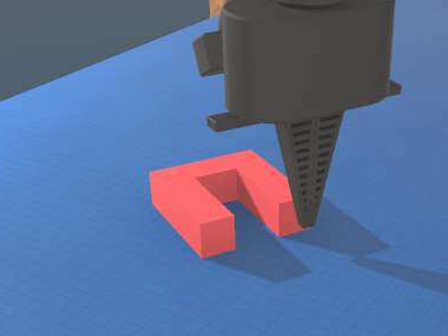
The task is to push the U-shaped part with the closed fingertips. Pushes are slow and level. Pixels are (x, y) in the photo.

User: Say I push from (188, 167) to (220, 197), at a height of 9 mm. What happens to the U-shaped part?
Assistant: It slides along with almost no turn.
